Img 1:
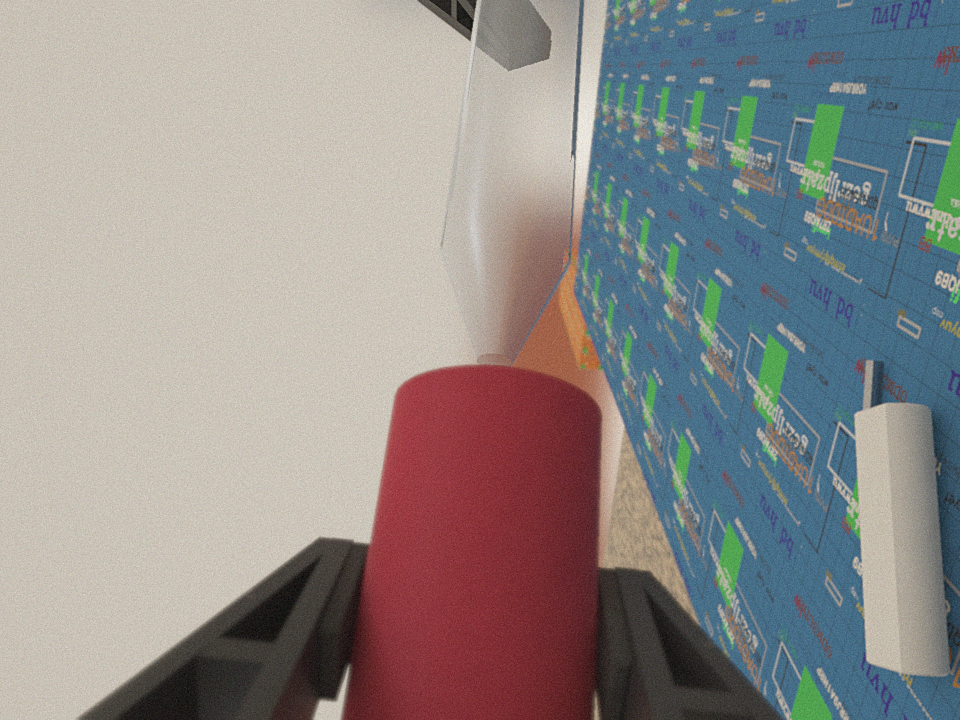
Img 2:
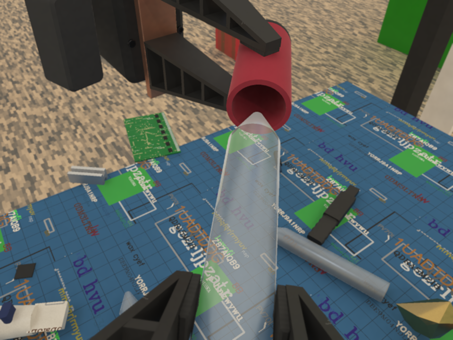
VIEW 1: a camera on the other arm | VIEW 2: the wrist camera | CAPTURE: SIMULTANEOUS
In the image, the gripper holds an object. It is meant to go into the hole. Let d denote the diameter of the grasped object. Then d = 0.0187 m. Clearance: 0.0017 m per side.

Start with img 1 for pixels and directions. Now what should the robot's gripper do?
It's lined up and straight, so push it straight in.
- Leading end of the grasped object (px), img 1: [494, 361]
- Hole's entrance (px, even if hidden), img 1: [497, 413]
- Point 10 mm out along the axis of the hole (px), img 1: [503, 344]
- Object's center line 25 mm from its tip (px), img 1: [509, 211]
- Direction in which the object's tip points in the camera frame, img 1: [-0.10, 0.88, -0.46]
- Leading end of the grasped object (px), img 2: [257, 116]
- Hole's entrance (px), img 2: [258, 108]
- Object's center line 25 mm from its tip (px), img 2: [252, 160]
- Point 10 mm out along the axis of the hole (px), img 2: [256, 123]
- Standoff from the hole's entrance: 0.7 cm
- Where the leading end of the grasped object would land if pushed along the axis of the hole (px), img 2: [258, 106]
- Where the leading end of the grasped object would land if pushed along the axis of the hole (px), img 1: [489, 411]
